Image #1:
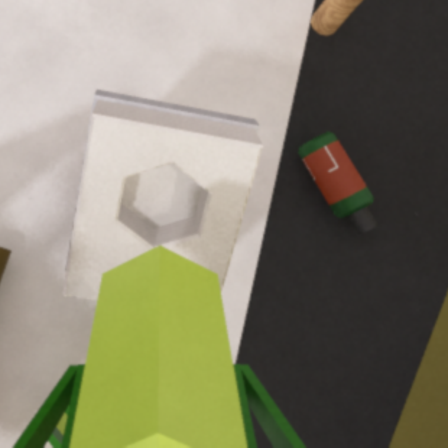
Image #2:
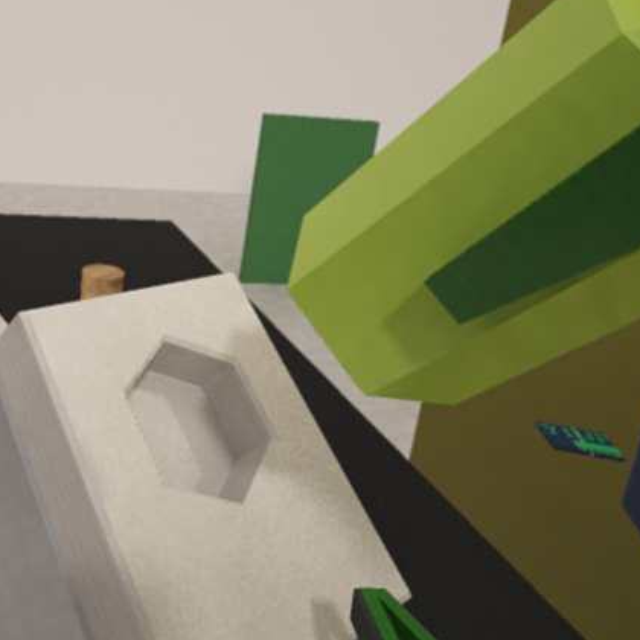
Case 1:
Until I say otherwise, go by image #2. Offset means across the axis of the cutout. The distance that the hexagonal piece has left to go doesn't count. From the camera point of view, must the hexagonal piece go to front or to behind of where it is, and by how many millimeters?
To behind, 1 mm
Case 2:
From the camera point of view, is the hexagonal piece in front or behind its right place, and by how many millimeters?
In front, 1 mm
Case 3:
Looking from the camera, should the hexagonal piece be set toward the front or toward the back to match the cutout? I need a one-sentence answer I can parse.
It should be set toward the back.
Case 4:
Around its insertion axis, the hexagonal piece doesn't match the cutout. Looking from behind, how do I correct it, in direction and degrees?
Clockwise by 11°
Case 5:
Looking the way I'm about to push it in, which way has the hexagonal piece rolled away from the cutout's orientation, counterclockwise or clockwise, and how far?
Counterclockwise, 11°.
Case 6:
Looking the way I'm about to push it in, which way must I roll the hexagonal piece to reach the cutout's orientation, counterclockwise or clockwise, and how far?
Clockwise, 11°.
